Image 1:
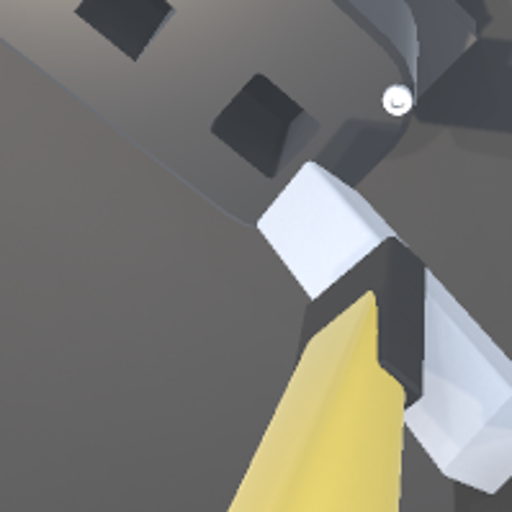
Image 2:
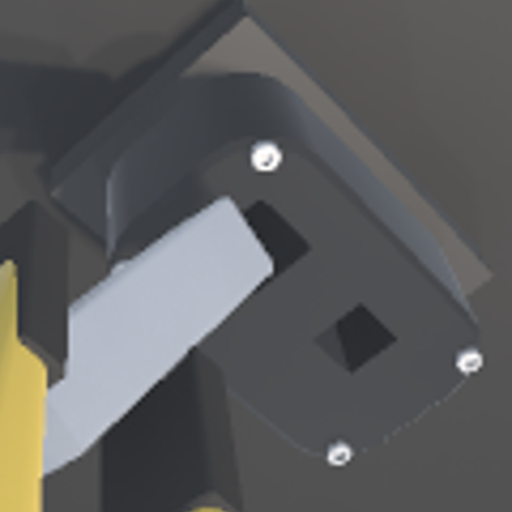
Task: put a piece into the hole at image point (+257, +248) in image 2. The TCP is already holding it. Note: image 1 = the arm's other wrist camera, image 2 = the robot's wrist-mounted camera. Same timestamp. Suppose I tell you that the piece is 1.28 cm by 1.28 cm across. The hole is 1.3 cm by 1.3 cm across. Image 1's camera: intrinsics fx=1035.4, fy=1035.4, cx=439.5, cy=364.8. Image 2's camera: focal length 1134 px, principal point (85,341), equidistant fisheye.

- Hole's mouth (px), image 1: (265,127)
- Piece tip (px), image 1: (310,211)
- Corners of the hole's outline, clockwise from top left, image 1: (258,70), (324,126), (271,181), (206,128)
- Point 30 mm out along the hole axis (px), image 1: (234,219)
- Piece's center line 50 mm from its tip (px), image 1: (488,425)
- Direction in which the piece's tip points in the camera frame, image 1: [-0.50, -0.61, 0.61]
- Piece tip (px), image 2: (219,252)
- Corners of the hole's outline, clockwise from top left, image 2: (199,248), (261,197), (313,247), (253,295)
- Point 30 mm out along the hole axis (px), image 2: (284,363)
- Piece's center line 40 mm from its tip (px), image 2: (78,370)
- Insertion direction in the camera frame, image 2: [0.00, -0.59, 0.81]
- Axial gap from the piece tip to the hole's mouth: 13 mm
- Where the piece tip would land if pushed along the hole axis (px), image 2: (210,206)
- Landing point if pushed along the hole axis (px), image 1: (319,171)

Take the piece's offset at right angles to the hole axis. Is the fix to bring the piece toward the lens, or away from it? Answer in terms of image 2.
Away from the lens, 9 mm.

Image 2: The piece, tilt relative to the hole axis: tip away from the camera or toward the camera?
Away

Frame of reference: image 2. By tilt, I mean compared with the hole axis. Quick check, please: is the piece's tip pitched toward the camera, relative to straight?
No

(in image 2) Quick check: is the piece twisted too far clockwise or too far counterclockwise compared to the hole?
clockwise

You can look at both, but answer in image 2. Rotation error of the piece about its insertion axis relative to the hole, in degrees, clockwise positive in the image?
+3

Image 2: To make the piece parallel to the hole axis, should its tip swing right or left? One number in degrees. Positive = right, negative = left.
-27

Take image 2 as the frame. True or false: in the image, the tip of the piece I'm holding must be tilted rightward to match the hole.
False
